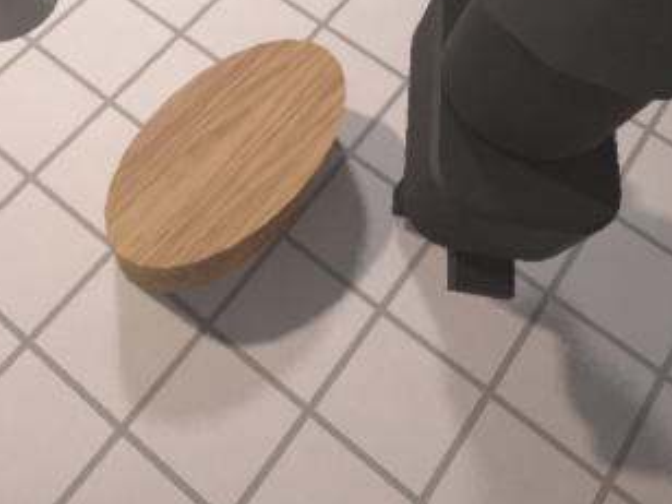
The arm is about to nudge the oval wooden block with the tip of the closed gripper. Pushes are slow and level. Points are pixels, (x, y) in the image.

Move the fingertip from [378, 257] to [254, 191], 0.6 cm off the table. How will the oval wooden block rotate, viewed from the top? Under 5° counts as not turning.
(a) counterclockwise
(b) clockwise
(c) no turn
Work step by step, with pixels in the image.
In the image, it goes mostly left.
The center of mass is at [228, 164]. Projected to the push's height, it's at [227, 175].
The push's line passes through the center of mass.
Pushing left, through the center of mass, slides it with almost no turn.
Answer: c
